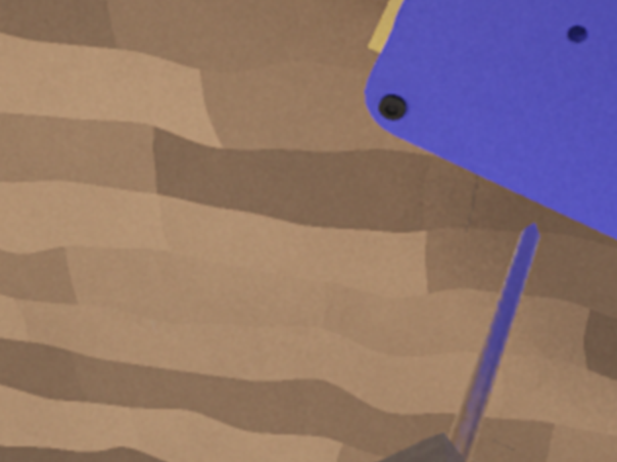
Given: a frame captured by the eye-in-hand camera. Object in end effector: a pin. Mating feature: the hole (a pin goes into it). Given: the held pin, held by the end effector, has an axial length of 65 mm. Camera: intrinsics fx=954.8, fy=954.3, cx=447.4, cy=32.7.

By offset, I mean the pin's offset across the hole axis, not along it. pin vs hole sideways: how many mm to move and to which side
3.3 mm, right
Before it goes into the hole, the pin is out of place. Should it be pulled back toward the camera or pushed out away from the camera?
Pulled back
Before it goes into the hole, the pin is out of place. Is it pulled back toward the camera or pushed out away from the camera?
Pushed out
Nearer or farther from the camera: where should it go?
nearer
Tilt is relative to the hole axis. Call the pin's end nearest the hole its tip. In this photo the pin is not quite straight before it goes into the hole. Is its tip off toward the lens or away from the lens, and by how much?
Away from the lens, 14°
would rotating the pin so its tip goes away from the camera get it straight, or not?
no
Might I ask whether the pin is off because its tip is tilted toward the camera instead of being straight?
No
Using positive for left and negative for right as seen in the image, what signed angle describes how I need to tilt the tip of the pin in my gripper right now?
5°
